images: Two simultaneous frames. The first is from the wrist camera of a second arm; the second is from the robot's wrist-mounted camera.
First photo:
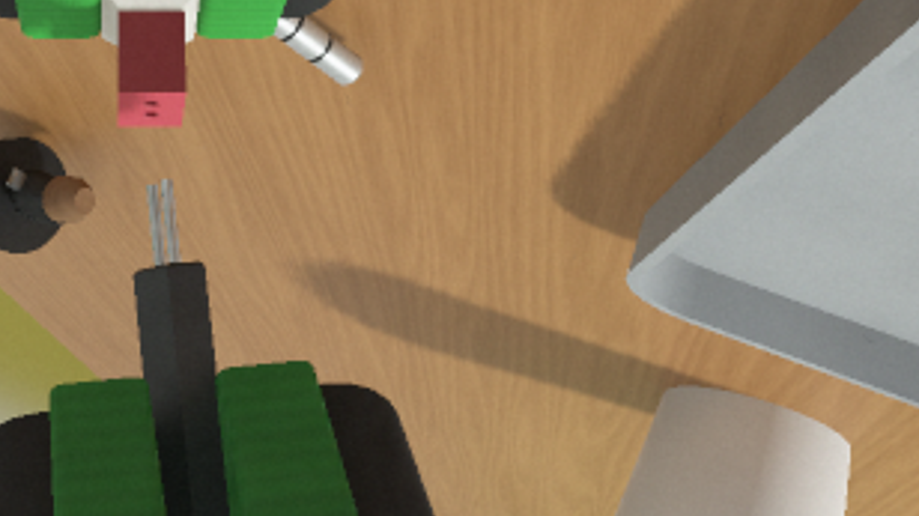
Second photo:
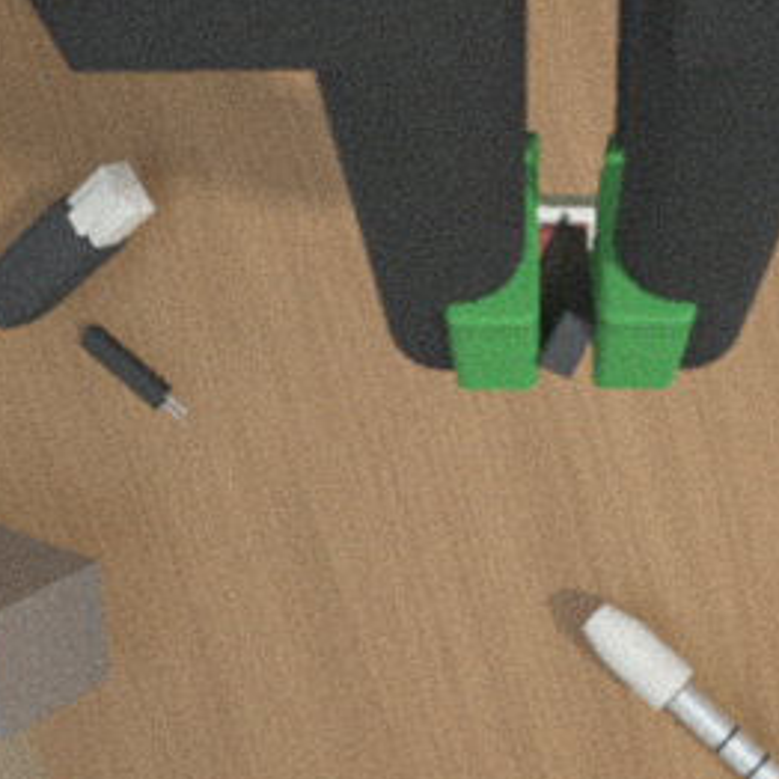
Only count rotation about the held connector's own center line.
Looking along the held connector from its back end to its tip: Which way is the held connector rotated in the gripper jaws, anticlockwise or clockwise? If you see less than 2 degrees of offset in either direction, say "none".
Clockwise
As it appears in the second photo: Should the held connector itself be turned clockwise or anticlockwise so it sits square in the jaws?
Anticlockwise
